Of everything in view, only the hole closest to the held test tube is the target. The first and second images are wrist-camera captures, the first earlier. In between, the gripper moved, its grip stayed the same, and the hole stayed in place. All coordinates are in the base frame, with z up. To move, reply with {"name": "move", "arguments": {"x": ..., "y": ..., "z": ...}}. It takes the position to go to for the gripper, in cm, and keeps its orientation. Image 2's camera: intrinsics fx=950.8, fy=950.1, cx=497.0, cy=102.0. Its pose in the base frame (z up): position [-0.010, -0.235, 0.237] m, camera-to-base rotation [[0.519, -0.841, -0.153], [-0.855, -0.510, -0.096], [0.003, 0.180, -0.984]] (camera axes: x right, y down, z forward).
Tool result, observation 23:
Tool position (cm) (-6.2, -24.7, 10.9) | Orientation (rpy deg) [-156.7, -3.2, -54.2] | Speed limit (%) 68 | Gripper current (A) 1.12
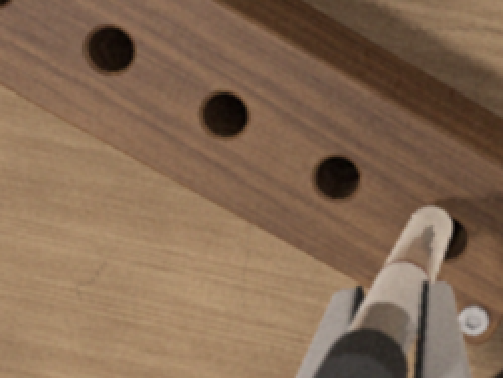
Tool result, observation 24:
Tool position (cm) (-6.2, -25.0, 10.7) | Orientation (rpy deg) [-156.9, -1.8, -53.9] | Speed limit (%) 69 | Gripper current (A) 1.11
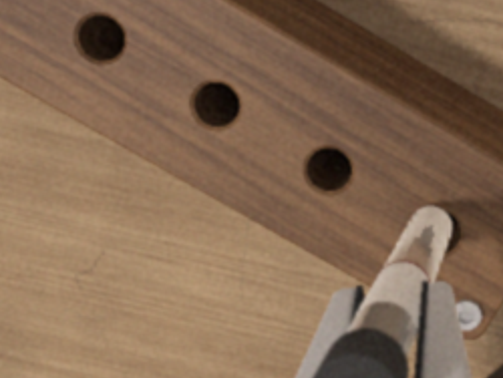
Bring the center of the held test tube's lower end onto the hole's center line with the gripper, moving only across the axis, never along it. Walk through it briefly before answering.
Now at (-6.2, -25.0, 10.7)
Move by (-0.2, -0.2, 0.0)
x: -6.2 - 0.2 = -6.4
y: -25.0 - 0.2 = -25.2
z: 10.7 + 0.0 = 10.7
=> {"name": "move", "arguments": {"x": -6.4, "y": -25.2, "z": 10.7}}
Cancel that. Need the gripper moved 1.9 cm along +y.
{"name": "move", "arguments": {"x": -6.2, "y": -23.1, "z": 10.7}}
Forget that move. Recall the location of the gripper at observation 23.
(-6.2, -24.7, 10.9)
